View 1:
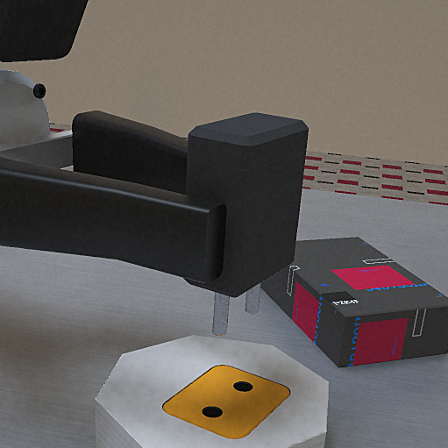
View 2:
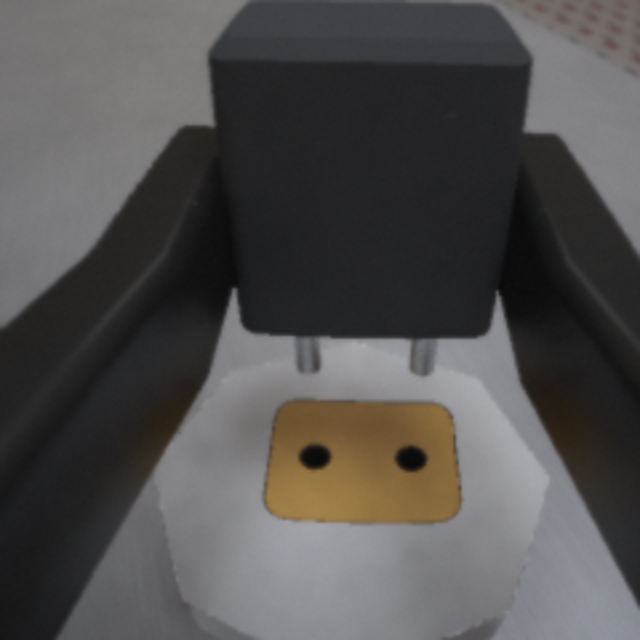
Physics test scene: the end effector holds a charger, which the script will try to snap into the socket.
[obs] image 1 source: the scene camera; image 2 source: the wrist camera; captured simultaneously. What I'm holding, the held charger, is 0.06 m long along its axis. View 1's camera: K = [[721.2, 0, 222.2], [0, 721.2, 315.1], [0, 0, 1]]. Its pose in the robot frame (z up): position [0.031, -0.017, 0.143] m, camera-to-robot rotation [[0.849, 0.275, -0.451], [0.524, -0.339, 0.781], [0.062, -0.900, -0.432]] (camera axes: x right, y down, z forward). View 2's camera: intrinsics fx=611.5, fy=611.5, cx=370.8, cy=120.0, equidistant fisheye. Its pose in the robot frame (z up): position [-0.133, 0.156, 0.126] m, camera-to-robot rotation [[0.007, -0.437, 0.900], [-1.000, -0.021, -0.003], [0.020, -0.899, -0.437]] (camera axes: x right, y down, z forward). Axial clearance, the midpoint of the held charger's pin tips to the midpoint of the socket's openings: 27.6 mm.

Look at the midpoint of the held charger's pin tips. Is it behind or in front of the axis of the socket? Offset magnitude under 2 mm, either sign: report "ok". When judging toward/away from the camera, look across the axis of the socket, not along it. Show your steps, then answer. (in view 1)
View 1: bottom at (235, 322), socket at (228, 398)
View 2: bottom at (365, 368), socket at (363, 458)
Let g be the gap along the axis, d the offset away from view 1's camera, and s the offset to the right in view 1
s ≈ 0.5 mm
In view 1 it looks 23.2 mm out along the axis: 0.85 g + 0.53 d = 23.2
In view 2 it looks 0.0 mm across the axis (right is positive): -0.88 d - 0.48 s = 0.0
Solving: g = 27.5 mm, d = -0.3 mm
Answer: ok
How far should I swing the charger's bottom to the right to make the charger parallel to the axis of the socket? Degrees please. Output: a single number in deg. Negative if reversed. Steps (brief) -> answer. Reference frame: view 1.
Bottom at (235, 322)
50 mm back along its center line: (248, 158)
If it were straight, that would be at (248, 158)
The difference has a component of 0.3 px to the right
At about 3.65 px/mm, that's 0.3 / 3.65 = 0.1 mm
Its top leans asin(0.1 / 50) = 0° that way
Answer: 0
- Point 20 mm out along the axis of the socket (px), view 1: (232, 343)
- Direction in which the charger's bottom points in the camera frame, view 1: [-0.06, 0.90, 0.43]
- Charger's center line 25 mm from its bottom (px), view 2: (367, 254)
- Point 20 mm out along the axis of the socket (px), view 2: (364, 398)
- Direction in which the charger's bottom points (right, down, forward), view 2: [-0.02, 0.90, 0.44]
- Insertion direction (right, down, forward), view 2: [-0.02, 0.90, 0.44]
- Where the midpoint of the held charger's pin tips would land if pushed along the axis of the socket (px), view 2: (363, 455)
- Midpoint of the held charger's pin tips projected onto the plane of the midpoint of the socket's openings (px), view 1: (229, 399)
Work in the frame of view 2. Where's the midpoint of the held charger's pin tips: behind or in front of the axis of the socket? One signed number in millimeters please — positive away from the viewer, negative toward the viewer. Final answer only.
+0.6
